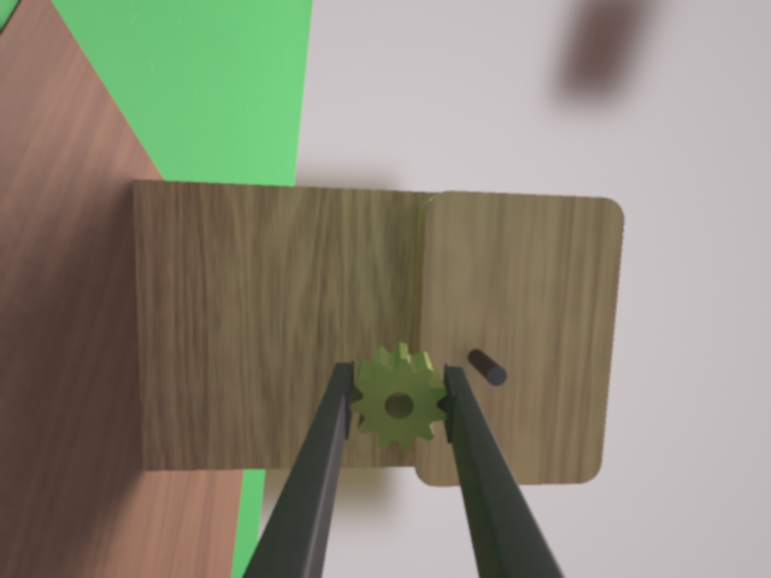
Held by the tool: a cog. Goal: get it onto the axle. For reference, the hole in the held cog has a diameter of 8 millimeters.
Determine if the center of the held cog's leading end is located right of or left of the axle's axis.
Left
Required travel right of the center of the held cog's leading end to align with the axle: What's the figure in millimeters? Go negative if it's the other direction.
+34.2
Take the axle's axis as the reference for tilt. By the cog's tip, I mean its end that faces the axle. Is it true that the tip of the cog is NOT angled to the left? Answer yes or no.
yes
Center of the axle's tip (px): (497, 376)
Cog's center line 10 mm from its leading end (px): (398, 397)
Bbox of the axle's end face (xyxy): [487, 366, 506, 386]
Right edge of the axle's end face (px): (507, 376)
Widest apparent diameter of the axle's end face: 20 px
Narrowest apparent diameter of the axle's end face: 19 px
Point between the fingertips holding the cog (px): (398, 384)
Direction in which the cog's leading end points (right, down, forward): [0.01, -0.15, 0.99]
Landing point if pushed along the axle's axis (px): (395, 378)
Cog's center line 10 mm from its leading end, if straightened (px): (401, 396)
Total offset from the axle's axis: 34.2 mm
